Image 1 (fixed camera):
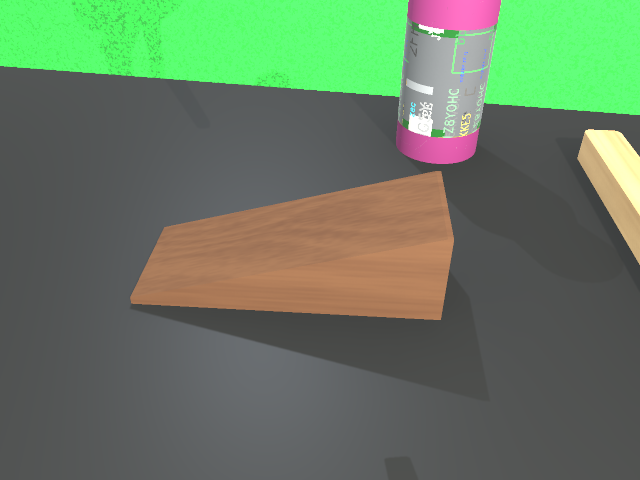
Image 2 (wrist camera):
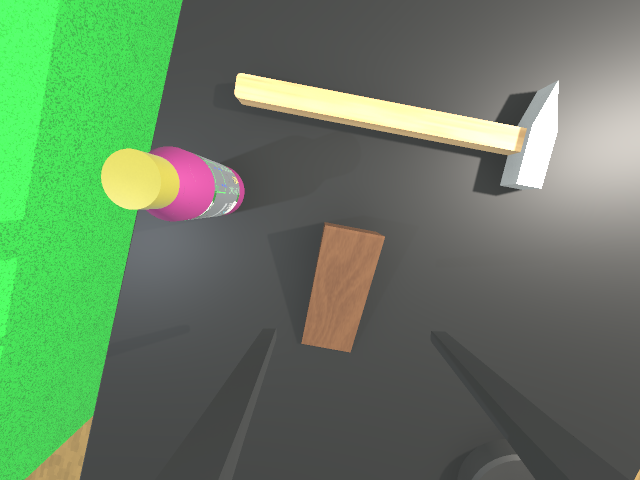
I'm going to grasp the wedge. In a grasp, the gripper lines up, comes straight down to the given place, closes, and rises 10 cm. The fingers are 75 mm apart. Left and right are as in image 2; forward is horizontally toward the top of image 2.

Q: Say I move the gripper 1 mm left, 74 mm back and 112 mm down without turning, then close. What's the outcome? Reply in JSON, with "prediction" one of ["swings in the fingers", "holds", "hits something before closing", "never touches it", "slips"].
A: {"prediction": "never touches it"}
